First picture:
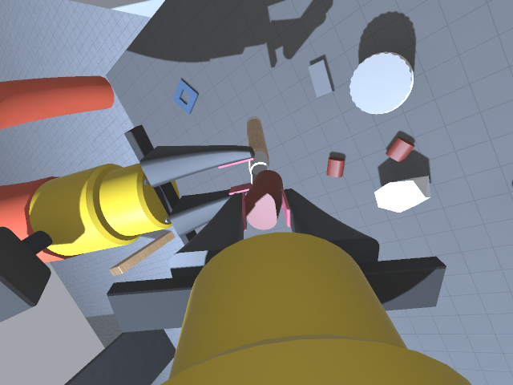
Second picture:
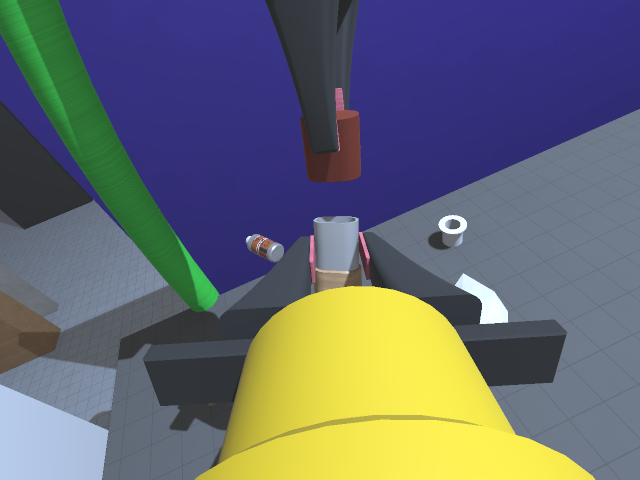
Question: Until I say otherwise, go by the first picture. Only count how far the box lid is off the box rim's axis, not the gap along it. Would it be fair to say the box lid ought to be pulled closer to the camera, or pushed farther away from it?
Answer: pushed
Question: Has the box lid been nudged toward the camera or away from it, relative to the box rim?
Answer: Toward it
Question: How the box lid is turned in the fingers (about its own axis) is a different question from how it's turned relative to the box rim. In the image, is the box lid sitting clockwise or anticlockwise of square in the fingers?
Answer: anticlockwise
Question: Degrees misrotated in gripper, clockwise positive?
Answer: -4°
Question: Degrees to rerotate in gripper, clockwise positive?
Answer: +4°
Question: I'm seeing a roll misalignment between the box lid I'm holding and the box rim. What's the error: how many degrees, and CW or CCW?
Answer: 4° CCW
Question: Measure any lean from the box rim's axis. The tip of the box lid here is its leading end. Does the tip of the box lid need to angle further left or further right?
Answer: Further left
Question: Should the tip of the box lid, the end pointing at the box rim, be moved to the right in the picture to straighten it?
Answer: No
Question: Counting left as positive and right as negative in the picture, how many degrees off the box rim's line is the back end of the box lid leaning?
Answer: 16°
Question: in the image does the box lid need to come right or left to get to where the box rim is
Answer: left
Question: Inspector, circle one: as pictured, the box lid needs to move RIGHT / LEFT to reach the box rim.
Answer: Left
